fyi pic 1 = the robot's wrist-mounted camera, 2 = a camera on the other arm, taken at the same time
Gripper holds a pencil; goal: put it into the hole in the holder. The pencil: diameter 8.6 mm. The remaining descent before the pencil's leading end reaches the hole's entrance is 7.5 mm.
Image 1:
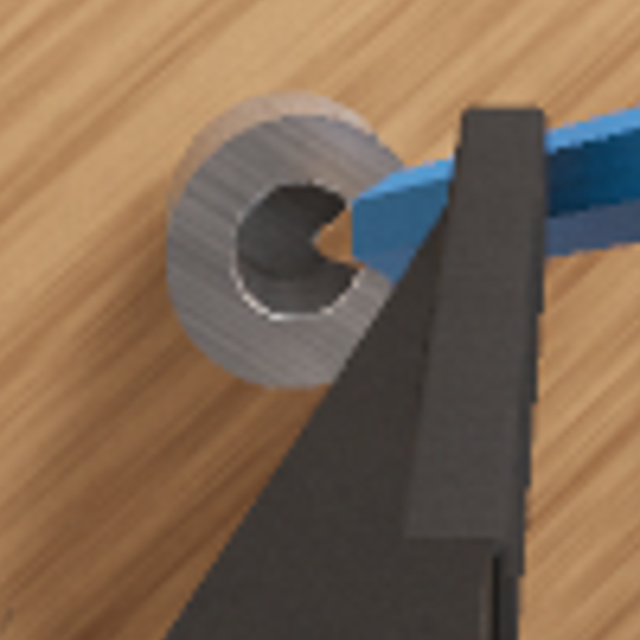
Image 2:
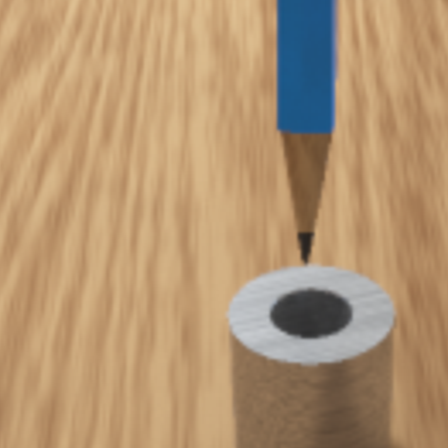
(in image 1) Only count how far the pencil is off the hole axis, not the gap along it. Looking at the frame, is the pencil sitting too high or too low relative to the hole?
Too high
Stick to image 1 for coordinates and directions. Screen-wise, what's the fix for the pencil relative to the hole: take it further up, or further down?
Take it further down on the screen.
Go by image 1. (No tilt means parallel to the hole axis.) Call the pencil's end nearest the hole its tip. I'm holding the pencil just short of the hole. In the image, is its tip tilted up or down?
Down
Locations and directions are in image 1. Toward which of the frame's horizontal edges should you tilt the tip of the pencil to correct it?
Toward the top edge
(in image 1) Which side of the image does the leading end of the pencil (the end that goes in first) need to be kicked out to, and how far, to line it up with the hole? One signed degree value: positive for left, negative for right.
-17°
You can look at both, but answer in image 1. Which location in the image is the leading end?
(311, 246)
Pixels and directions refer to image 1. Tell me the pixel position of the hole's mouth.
(298, 250)
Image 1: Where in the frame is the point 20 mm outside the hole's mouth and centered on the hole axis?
(313, 287)
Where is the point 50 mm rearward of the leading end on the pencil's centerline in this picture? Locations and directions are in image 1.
(564, 190)
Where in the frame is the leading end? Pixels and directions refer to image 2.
(305, 264)
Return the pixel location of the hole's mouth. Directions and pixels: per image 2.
(311, 312)
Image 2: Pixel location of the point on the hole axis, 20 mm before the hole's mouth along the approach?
(309, 193)
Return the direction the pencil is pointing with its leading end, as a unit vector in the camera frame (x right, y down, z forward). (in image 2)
[-0.01, 0.96, 0.27]
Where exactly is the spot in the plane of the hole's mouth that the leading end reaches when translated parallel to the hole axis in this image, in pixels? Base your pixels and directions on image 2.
(306, 307)
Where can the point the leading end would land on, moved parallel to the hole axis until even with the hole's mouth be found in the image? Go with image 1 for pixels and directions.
(306, 233)
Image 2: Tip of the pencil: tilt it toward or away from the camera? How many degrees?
Away, 20°
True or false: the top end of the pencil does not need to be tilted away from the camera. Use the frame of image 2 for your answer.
True
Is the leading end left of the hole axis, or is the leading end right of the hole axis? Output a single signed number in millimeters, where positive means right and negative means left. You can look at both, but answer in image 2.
-0.7
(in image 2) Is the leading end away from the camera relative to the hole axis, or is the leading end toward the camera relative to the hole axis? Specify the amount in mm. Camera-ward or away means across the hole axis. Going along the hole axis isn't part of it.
away, 1.4 mm
